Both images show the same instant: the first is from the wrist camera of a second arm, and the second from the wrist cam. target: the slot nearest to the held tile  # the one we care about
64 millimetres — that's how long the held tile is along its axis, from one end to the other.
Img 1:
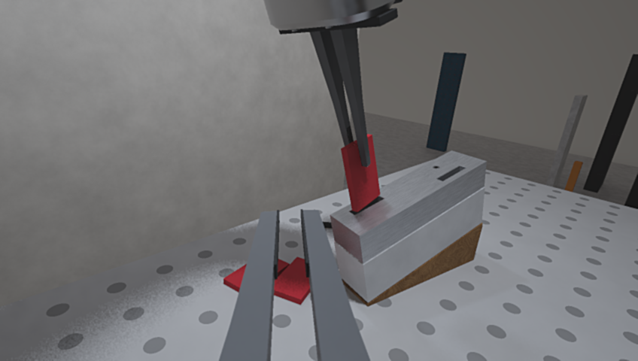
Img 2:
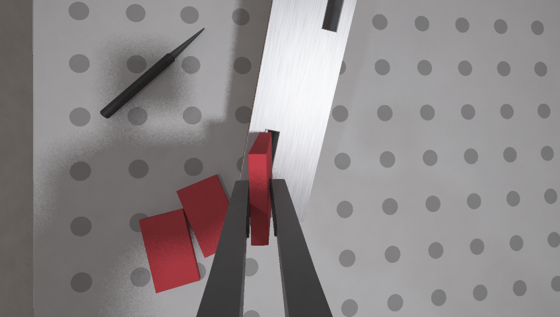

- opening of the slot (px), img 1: (367, 204)
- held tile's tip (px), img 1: (366, 202)
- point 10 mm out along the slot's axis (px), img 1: (366, 196)
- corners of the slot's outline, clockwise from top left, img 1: (349, 211), (378, 195), (384, 198), (354, 214)
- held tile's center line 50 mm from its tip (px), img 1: (359, 155)
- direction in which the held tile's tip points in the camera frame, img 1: [0.20, 0.89, 0.41]
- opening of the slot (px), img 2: (266, 161)
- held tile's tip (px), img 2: (266, 162)
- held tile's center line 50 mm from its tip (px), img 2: (260, 189)
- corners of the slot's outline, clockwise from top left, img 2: (266, 129), (279, 132), (266, 191), (254, 189)
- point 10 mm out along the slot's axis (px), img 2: (266, 165)
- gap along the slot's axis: 2.9 mm
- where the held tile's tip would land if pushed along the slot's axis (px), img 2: (266, 161)
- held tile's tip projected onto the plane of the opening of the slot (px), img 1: (366, 204)

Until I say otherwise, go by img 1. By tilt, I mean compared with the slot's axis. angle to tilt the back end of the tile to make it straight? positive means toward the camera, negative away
+4°

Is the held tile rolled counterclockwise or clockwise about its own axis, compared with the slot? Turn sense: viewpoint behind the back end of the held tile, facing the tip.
counterclockwise

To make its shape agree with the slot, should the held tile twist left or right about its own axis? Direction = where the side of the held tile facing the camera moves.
left

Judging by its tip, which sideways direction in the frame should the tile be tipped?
Left
